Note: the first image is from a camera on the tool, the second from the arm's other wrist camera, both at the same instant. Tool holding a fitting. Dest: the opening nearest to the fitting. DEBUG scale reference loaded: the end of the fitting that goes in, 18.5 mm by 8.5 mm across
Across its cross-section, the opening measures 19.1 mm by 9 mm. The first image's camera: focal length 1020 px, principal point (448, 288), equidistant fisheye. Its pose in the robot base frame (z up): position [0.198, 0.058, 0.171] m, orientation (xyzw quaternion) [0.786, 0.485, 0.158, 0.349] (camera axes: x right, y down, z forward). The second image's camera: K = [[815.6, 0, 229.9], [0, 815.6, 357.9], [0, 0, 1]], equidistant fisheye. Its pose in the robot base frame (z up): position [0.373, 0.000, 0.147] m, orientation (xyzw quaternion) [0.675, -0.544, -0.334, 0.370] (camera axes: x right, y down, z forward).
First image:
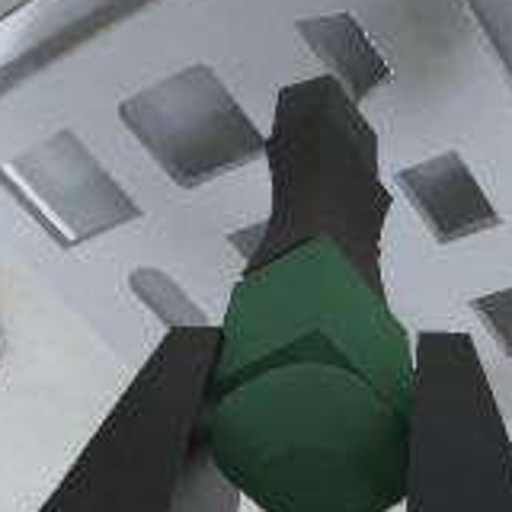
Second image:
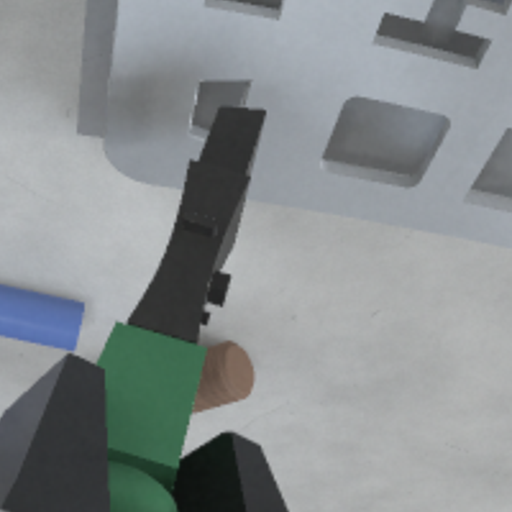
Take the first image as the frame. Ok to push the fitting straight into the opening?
No. Tilt the fitting's tail end 6° left and 9° away from the camera, pivoting on its tip. Twist it 2° clockwise, as seen from its tail end. Shift the fitting 5.5 mm towards the camera. Then guide it straight in.

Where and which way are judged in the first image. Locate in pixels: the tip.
(332, 115)

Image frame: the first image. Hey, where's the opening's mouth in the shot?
(348, 55)

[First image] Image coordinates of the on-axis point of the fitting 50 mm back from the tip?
(321, 307)

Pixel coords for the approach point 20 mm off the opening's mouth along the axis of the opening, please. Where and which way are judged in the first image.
(327, 124)

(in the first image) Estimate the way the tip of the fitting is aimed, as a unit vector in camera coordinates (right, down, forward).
[-0.07, -0.61, 0.79]

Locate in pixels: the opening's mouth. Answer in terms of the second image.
(216, 113)

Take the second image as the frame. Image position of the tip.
(237, 136)

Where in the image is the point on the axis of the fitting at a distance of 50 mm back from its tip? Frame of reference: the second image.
(157, 363)

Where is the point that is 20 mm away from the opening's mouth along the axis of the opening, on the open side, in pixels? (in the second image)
(210, 187)

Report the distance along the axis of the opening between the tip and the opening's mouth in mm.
10.0 mm

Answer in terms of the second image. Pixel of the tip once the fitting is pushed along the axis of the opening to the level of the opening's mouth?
(239, 101)

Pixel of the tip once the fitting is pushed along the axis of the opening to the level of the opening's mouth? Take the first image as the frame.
(343, 82)
